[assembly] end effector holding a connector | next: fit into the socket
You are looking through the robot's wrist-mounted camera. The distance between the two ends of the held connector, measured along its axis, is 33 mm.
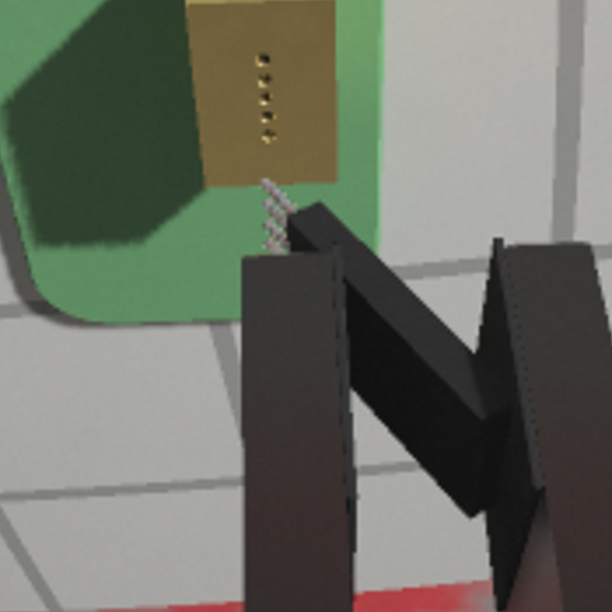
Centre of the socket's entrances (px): x=266, y=98
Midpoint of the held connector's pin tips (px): x=267, y=222
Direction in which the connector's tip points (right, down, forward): [-0.55, -0.56, 0.61]
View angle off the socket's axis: 40°
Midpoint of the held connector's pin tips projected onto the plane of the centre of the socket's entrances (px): x=266, y=98
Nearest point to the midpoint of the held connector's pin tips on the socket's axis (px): x=267, y=223
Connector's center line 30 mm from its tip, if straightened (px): x=271, y=500
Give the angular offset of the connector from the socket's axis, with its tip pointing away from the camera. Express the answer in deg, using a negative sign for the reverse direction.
3
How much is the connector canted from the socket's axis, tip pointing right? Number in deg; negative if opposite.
-32
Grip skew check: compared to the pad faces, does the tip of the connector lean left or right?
Left
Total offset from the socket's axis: 0.0 mm
